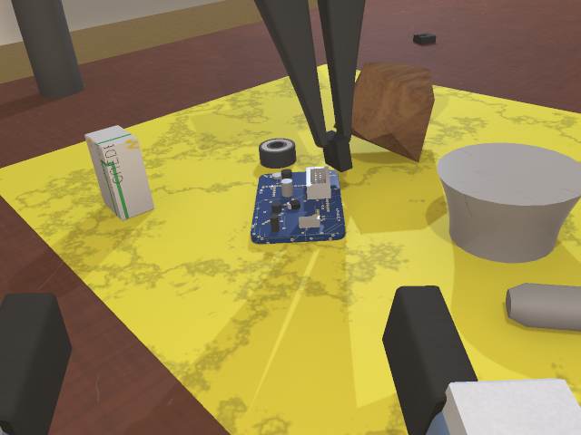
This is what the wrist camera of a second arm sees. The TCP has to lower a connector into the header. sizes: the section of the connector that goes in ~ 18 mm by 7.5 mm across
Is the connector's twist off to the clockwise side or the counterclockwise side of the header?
counterclockwise

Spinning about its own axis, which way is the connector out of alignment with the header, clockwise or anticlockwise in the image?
It's out anticlockwise.

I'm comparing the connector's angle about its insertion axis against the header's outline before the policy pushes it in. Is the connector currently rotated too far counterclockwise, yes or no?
Yes.

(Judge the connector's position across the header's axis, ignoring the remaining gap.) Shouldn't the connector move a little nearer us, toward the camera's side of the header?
Yes

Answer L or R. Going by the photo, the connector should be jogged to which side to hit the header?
L

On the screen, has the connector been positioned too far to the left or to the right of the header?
It has been positioned too far to the right.

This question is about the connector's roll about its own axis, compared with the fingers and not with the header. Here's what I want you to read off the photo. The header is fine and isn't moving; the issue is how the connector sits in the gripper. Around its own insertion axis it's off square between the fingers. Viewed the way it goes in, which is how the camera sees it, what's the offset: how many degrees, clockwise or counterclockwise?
5.5 degrees counterclockwise

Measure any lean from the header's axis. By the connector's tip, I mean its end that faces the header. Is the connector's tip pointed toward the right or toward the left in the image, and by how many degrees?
Toward the right, 6.8°
